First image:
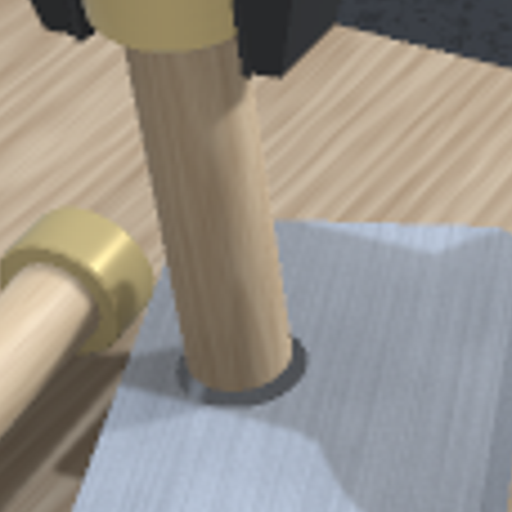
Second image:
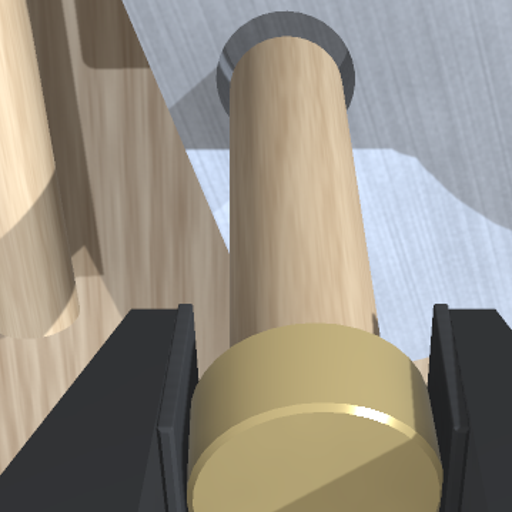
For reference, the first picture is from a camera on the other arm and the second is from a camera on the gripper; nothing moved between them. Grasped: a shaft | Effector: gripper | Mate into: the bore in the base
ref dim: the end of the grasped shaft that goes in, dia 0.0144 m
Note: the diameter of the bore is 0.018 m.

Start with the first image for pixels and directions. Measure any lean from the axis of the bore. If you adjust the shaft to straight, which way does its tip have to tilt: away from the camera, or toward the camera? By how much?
Toward the camera, 5 degrees
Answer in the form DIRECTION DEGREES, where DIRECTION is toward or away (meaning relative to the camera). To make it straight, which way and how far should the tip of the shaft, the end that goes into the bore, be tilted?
toward 5
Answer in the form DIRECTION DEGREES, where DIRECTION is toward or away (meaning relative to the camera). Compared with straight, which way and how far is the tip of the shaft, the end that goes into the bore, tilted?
away 5
